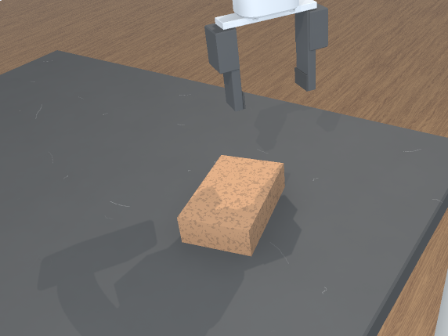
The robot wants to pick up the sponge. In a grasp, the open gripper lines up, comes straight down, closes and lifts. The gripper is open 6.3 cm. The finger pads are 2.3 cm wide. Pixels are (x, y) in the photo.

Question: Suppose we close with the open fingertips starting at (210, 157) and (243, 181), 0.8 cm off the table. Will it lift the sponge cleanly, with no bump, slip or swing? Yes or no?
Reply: No
